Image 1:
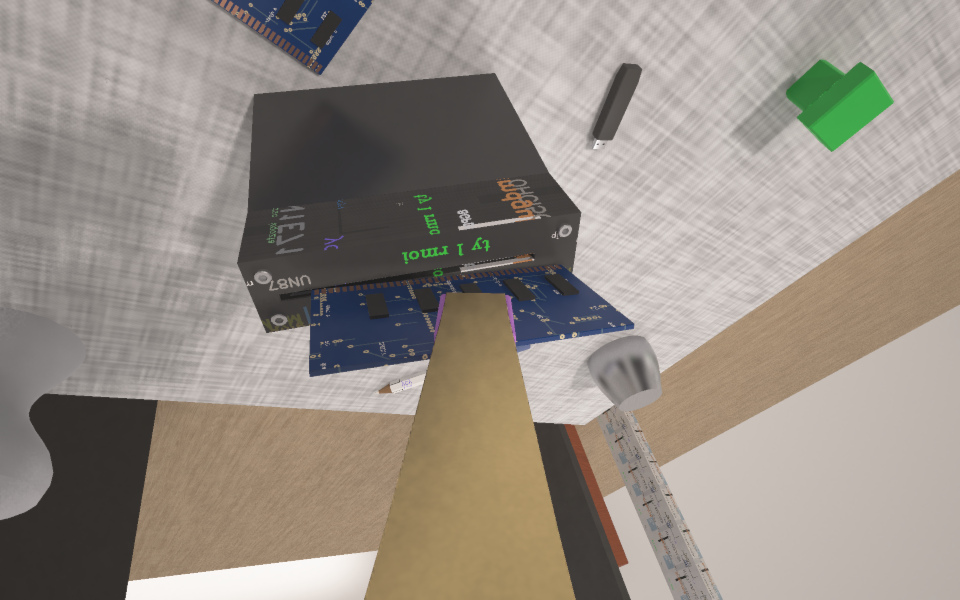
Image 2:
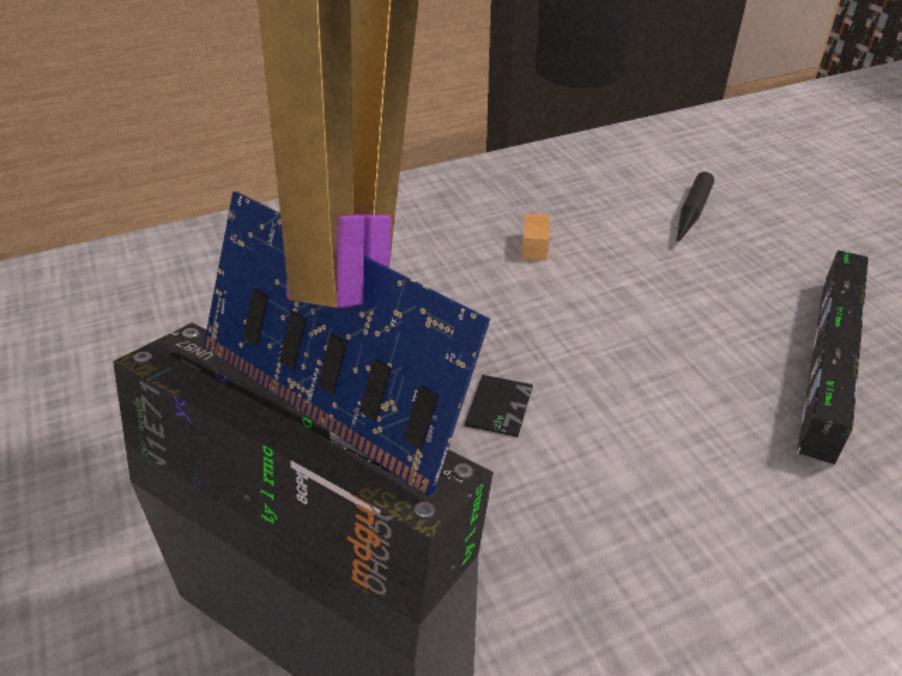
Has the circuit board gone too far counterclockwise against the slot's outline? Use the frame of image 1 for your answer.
No

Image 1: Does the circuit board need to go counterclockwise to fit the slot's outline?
Yes

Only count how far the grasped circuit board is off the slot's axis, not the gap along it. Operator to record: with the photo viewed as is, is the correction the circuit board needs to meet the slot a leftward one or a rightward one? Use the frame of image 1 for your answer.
Leftward

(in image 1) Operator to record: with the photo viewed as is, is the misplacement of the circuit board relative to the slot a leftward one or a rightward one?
Rightward

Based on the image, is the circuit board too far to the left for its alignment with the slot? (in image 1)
No

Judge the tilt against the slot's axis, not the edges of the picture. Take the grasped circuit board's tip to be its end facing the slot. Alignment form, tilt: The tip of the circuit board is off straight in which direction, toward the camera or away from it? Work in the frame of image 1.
The tip is off straight by 14° away from the camera.

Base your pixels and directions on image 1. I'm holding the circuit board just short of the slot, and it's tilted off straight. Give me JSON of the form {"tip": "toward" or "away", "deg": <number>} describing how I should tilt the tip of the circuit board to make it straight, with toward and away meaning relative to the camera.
{"tip": "toward", "deg": 14}

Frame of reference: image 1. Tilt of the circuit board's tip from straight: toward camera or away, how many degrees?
Away, 14°

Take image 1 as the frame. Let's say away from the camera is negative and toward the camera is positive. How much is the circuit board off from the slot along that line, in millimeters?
-2 mm

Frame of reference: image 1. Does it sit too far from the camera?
Yes.

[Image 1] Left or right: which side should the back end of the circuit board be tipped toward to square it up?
Left
